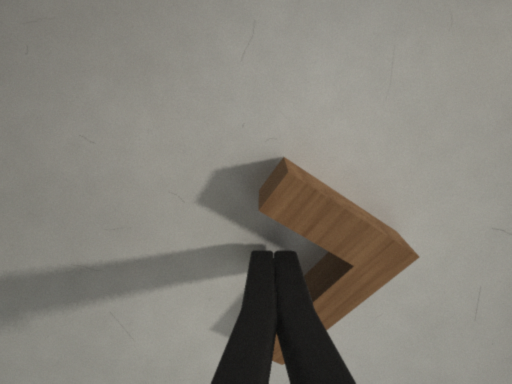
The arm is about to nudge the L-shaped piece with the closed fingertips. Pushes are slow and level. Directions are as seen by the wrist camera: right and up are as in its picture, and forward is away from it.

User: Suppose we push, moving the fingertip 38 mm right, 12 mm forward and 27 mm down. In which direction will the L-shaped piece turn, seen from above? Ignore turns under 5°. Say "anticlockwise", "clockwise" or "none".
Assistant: anticlockwise
